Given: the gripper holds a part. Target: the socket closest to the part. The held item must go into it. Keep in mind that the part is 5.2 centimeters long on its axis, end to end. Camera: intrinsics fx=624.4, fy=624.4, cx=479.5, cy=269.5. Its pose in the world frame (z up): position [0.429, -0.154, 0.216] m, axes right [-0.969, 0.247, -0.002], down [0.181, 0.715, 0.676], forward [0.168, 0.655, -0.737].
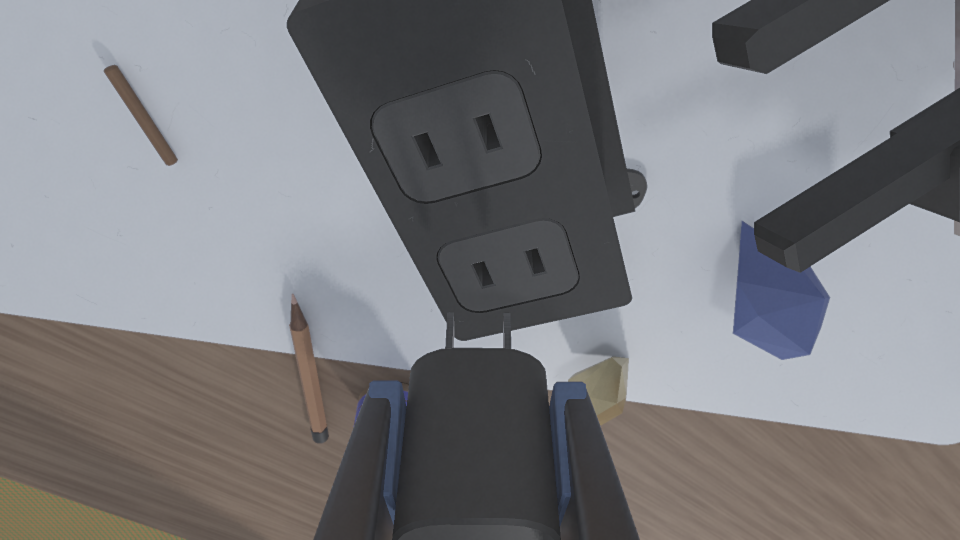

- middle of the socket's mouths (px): (509,268)
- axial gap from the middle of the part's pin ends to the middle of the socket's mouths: 10 mm
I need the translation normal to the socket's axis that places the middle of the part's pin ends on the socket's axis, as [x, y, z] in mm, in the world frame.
[-8.6, -5.0, 0.0]
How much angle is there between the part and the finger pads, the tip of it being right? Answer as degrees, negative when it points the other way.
0
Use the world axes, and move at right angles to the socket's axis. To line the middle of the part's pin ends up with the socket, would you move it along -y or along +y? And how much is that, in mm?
5 mm -y
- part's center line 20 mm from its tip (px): (478,393)
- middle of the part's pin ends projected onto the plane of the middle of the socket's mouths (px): (478,290)
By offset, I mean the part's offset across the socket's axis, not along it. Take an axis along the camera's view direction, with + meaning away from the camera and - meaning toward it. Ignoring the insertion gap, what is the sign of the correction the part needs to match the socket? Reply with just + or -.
-
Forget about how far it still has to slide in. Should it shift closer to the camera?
Yes
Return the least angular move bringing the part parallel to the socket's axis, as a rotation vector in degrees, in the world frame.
[1, 0, 0]
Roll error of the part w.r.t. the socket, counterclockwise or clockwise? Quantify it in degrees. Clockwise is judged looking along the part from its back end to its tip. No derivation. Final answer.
19° clockwise
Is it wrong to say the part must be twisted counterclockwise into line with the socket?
No
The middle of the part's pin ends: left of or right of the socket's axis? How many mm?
7 mm left
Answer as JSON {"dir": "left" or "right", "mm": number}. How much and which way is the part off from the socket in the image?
{"dir": "left", "mm": 7}
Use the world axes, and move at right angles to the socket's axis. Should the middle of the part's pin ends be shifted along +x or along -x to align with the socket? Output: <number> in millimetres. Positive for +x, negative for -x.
-9
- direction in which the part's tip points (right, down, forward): [0.01, -0.69, 0.73]
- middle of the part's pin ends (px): (478,320)
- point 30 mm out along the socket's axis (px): (514,371)
